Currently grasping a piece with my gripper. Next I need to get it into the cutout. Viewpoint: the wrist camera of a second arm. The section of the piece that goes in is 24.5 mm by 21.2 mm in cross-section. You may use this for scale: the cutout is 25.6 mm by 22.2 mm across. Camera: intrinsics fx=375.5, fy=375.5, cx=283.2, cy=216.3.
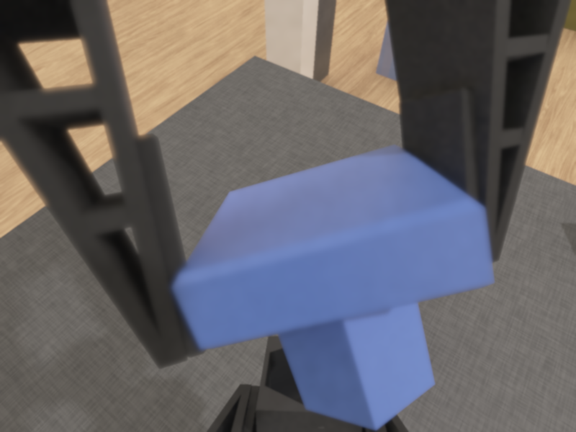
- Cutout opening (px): (308, 369)
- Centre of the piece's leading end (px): (363, 369)
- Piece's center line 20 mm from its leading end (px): (335, 273)
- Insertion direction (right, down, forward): [0.02, 0.95, 0.31]
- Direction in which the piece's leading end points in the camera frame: [0.29, 0.90, 0.32]
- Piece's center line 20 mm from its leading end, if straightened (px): (368, 267)
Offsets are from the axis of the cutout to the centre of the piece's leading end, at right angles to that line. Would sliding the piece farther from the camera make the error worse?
No
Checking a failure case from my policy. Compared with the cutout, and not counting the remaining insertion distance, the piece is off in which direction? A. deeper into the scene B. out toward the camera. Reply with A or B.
B
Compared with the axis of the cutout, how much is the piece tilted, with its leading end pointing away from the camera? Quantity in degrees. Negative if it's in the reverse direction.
4
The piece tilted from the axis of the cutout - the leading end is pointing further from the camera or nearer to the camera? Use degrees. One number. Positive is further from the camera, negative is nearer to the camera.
4
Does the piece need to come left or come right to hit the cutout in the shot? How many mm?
Left, 11.4 mm
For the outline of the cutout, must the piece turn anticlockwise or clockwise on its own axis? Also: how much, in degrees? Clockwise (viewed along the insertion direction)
1° clockwise
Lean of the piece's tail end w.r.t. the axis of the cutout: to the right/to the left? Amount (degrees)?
16° left
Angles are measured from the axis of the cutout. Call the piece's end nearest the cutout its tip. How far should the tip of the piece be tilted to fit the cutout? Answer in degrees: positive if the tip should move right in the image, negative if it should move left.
-16°
